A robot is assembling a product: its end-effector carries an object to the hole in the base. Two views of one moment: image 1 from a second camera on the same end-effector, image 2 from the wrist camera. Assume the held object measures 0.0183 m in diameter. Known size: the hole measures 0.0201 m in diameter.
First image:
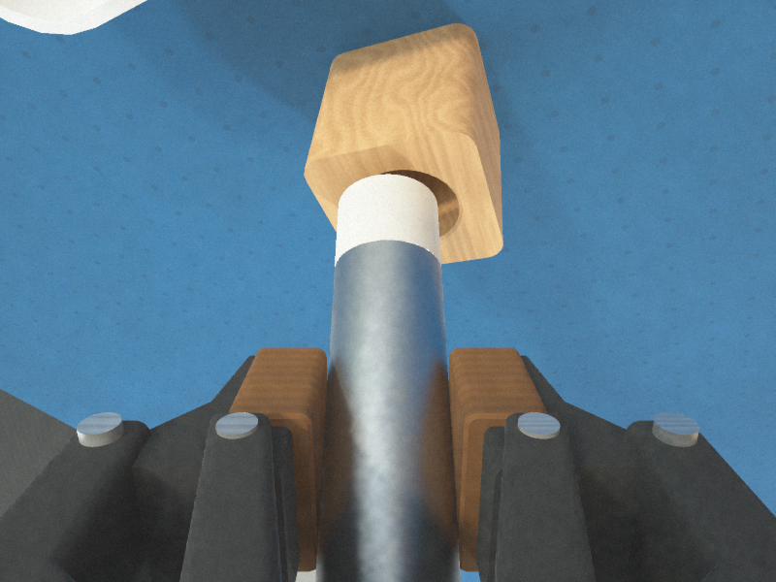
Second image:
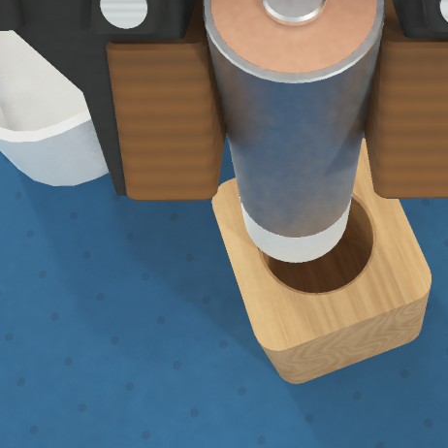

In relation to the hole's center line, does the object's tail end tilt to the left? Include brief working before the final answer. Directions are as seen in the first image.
Tip at (388,208)
50 mm back along its center line: (388,481)
If it were straight, that would be at (354,475)
The difference has a component of 34.2 px to the right
At about 7.32 px/mm, that's 34.2 / 7.32 = 4.7 mm
Its tail end leans asin(4.7 / 50) = 5° that way, so its tip points to the left
Answer: No
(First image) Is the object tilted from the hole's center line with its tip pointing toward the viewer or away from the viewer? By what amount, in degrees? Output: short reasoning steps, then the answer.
If it were straight, the object would be seen about 46° from end-on
It's seen about 48° from end-on
Its tail end leans 48 - 46 = 2° away from the viewer, so its tip points toward the viewer
Answer: 2° toward
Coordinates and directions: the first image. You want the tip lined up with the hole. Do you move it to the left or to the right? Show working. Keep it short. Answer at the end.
Tip at (388,208), hole at (406,211)
Gap along the axis ≈ 2.9 mm
Pushed straight in, it lands at (389,197)
Its miss has a component of 19.0 px to the left
Scale that way ≈ 5.27 px/mm
Offset = 19.0 / 5.27 = 3.6 mm
Answer: Right
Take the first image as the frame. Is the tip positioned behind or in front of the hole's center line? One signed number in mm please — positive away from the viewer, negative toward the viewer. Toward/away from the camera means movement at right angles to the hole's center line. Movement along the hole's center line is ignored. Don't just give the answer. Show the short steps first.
The first image: tip at (388,208), hole at (406,211)
The second image: tip at (295,212), hole at (316,236)
Let g be the gap along the axis, d the offset away from the first image's camera, and s the offset to the right in the first image
s ≈ -3.6 mm
In the first image it looks -0.3 mm out along the axis: 0.72 g + 0.69 d + 0.01 s = -0.3
In the second image it looks 4.9 mm out along the axis: 0.34 g - 0.91 d - 0.22 s = 4.9
Solving: g = 2.9 mm, d = -3.4 mm
Answer: -3.4
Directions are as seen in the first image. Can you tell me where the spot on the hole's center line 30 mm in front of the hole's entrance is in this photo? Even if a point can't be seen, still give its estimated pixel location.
(393,345)
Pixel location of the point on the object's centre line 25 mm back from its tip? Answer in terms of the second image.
(295,157)
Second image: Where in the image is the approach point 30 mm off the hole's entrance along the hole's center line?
(301,166)
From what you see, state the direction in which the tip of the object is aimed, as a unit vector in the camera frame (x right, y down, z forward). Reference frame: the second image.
[-0.01, 0.37, 0.93]
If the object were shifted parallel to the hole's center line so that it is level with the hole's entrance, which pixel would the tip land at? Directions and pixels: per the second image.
(297,218)
